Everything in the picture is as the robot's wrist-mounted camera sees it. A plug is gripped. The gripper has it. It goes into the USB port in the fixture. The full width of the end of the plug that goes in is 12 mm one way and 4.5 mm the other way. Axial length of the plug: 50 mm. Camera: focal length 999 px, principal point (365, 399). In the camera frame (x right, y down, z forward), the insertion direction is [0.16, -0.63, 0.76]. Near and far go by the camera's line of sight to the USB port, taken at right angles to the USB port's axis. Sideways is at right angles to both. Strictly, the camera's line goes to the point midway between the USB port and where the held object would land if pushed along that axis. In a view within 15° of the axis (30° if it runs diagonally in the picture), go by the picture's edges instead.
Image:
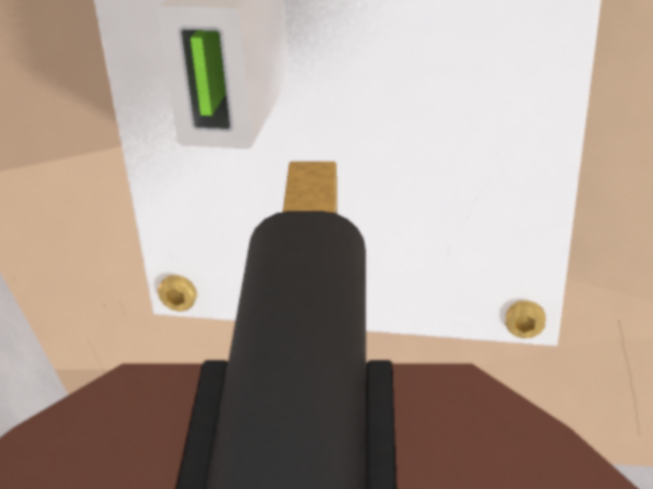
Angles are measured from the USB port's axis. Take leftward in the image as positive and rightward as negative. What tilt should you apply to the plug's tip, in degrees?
-8°
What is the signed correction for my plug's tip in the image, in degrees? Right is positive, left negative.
8°
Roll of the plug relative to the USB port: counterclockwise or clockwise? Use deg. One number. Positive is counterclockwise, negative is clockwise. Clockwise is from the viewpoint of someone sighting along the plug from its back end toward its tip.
-1
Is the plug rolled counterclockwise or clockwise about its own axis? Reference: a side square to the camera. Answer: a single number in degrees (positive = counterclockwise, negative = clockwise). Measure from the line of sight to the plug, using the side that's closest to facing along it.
6
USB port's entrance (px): (206, 80)
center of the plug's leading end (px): (314, 217)
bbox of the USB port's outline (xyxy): [180, 28, 230, 129]
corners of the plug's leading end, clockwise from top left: (288, 159), (337, 159), (339, 271), (294, 271)
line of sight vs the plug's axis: 29°
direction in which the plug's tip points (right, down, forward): [0.00, -0.63, 0.78]
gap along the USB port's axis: 29.4 mm
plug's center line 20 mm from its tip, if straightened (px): (265, 340)
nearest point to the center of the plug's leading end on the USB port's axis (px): (122, 197)
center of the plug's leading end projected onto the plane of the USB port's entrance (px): (364, 94)
